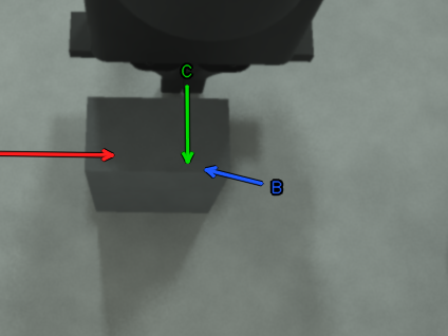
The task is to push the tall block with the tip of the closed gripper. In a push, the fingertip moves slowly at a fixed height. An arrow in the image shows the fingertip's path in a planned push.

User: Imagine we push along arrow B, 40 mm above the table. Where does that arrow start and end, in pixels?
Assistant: From (261, 183) to (206, 169)

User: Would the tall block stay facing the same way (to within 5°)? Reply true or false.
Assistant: true
